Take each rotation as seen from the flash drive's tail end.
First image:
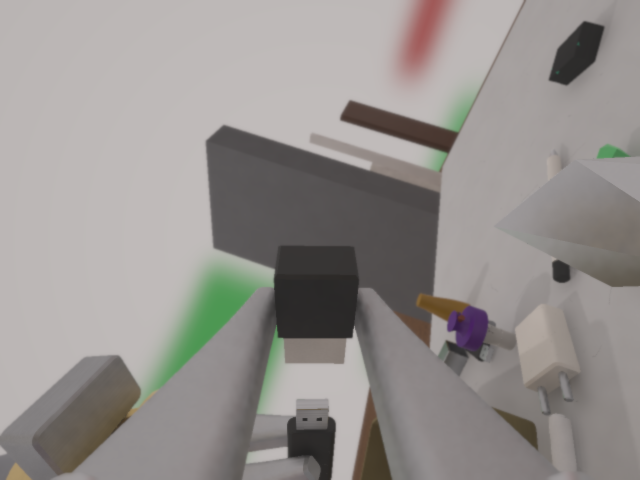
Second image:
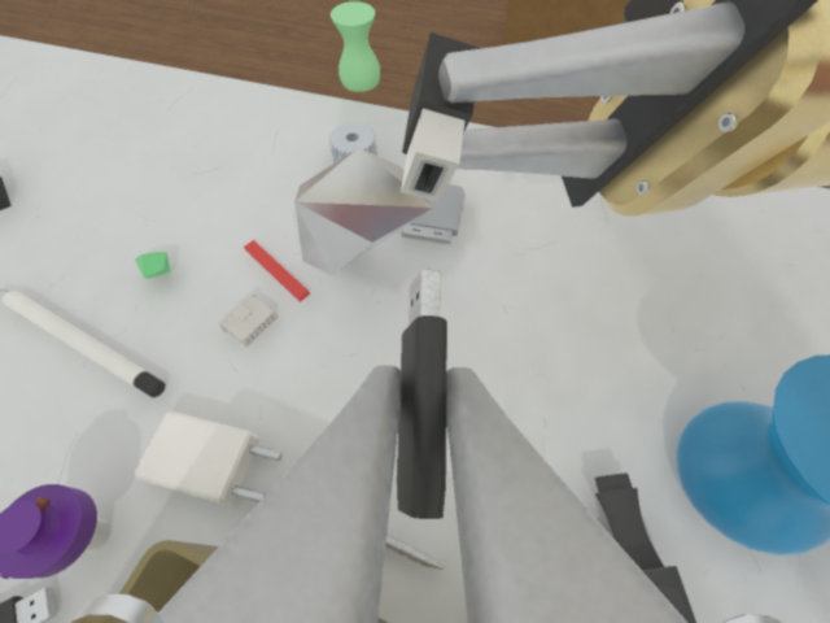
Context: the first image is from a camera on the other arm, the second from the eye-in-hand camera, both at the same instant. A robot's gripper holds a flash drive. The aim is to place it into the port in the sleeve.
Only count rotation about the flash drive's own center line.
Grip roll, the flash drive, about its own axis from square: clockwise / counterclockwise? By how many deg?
Clockwise, 15 deg
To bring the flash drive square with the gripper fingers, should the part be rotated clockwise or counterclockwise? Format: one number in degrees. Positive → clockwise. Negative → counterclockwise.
-15
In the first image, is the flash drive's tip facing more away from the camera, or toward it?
Toward
